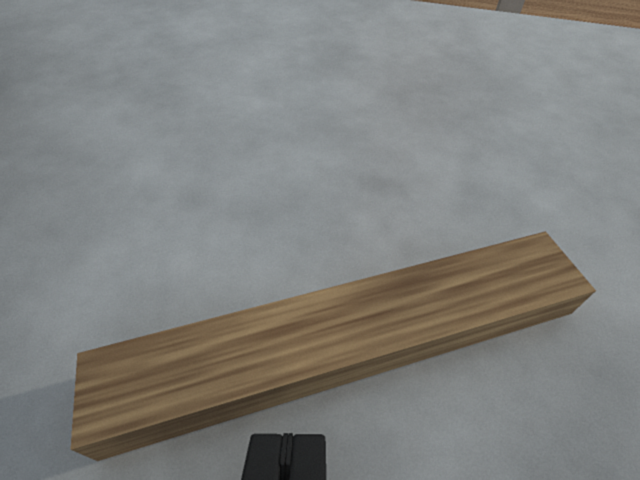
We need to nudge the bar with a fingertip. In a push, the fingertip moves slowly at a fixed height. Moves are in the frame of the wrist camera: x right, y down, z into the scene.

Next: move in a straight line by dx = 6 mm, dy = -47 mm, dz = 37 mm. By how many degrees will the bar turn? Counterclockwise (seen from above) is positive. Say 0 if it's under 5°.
-20
